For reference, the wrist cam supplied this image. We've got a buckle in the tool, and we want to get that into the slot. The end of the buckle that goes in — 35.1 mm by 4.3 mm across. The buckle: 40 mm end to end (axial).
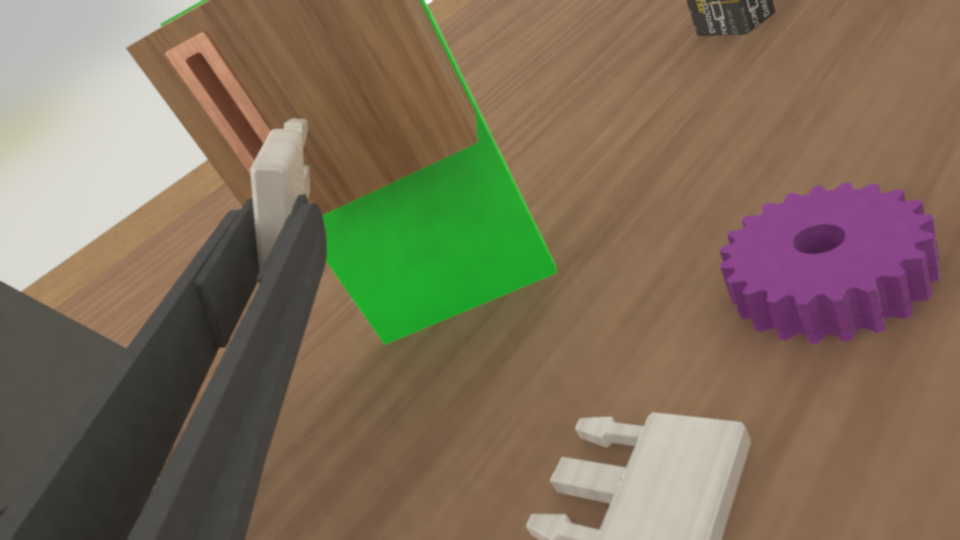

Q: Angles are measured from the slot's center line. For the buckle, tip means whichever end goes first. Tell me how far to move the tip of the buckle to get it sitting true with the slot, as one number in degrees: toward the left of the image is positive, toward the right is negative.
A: -2°

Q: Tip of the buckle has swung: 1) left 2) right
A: 1

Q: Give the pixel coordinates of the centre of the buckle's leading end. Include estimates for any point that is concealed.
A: x=301, y=177

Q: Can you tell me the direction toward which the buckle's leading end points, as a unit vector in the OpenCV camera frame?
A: [-0.08, -0.51, 0.86]

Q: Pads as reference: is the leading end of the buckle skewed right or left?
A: left

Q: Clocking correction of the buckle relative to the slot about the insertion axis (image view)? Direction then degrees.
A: CCW 30 deg

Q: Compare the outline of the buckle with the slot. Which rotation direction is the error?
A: Clockwise

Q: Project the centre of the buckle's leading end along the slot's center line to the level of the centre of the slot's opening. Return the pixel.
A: x=306, y=166

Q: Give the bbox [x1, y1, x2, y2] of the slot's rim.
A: [184, 50, 282, 178]

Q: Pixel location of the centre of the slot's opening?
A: x=235, y=117

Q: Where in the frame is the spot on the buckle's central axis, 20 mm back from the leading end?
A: x=289, y=210

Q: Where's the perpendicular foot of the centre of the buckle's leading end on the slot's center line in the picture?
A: x=227, y=127

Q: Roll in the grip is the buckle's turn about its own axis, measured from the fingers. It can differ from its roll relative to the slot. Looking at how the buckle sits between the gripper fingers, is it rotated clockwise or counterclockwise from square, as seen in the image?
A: Clockwise

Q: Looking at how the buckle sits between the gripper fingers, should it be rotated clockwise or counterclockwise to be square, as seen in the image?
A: Counterclockwise

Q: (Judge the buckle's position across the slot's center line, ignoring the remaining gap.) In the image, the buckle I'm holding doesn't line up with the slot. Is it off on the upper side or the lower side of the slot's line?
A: lower

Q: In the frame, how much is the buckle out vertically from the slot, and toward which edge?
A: 13.7 mm, toward the bottom edge
